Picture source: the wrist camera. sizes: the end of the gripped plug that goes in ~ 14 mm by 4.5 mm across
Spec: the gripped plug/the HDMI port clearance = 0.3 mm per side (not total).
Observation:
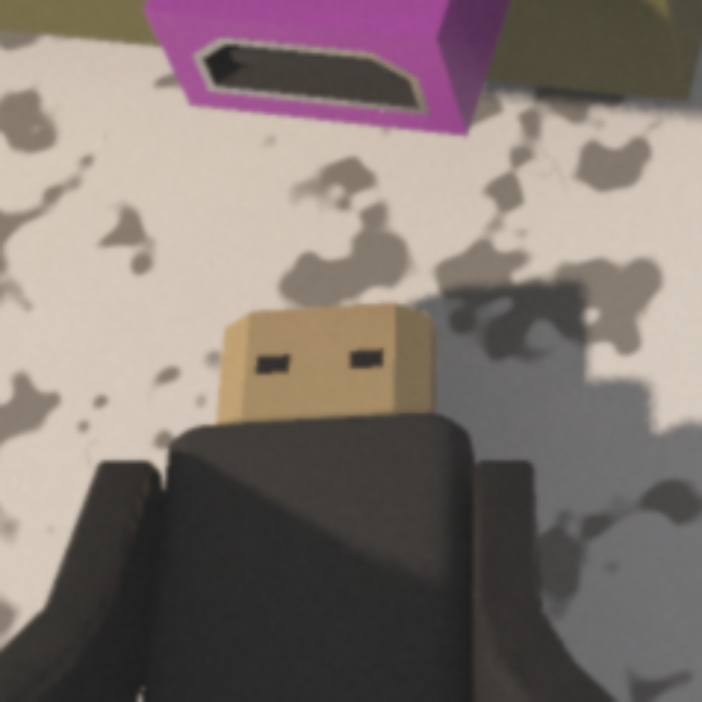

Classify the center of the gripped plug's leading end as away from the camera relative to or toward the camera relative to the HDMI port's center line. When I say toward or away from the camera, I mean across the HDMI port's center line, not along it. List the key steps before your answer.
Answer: Leading end at (328, 321), HDMI port at (306, 73)
Gap along the axis ≈ 10.5 mm
Pushed straight in, it lands at (372, 192)
Its miss has a component of 89.6 px away from the camera
Scale that way ≈ 7.63 px/mm
Offset = 89.6 / 7.63 = 11.7 mm
So: Away
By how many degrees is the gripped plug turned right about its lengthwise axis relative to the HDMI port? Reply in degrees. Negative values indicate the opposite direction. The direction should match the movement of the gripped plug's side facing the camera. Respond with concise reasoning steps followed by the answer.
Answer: Across its leading end, its midline runs from (226, 328) to (432, 315)
Matched to the HDMI port, that would run from (227, 331) to (431, 312)
So it's rolled about 4° right
So: 4
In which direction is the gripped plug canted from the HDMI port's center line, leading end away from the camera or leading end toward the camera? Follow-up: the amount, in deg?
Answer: Away, 6°
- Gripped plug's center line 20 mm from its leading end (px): (313, 609)
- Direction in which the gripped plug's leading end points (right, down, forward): [0.00, -0.77, 0.64]
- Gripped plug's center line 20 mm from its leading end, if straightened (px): (232, 604)
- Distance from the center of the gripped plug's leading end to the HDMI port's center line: 13.6 mm
